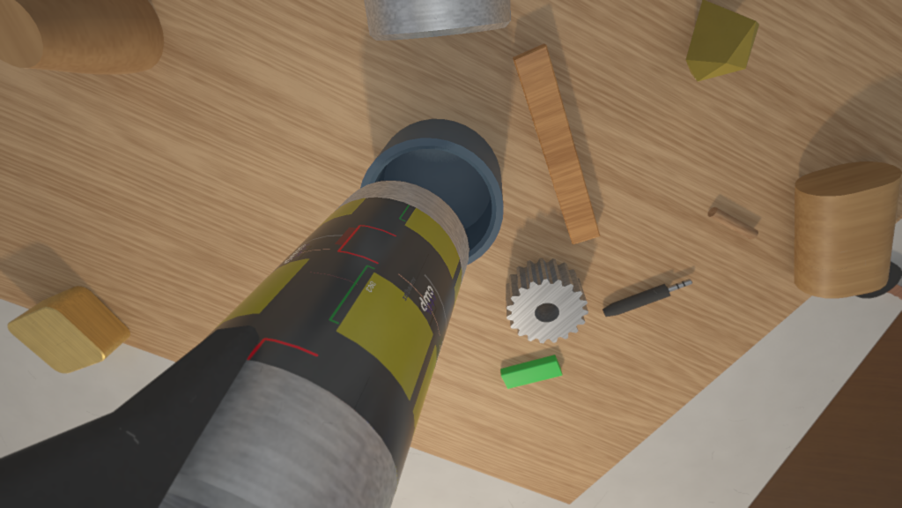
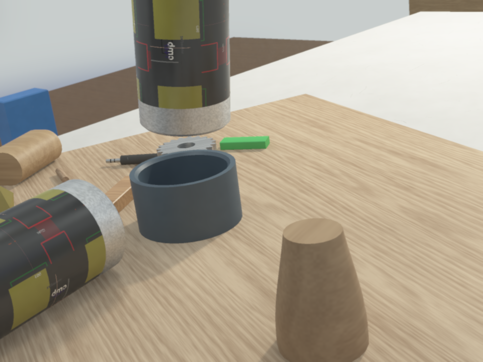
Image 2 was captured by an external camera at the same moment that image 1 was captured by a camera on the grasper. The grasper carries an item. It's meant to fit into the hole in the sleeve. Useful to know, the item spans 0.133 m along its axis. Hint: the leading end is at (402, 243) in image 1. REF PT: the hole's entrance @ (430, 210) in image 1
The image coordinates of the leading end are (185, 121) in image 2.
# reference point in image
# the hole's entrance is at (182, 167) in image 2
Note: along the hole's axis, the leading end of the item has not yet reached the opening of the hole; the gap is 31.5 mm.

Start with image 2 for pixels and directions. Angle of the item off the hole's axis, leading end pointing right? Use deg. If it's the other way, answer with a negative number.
-6

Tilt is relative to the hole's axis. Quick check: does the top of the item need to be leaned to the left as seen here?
Yes.

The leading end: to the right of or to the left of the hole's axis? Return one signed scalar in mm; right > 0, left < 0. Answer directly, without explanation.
6.4
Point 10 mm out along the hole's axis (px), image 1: (427, 219)
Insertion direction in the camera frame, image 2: [0.12, 0.93, 0.35]
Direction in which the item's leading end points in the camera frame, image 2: [0.01, 0.91, 0.41]
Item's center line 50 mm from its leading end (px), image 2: (182, 43)

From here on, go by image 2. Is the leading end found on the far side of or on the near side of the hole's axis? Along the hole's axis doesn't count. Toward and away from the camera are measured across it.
Near side

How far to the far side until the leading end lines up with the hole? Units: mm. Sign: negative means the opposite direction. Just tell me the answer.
5.0
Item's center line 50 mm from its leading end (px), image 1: (356, 319)
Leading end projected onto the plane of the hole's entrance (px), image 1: (413, 212)

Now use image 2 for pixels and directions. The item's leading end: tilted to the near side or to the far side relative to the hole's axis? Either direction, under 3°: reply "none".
Far side

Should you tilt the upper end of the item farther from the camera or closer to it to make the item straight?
farther
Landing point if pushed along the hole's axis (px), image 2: (192, 168)
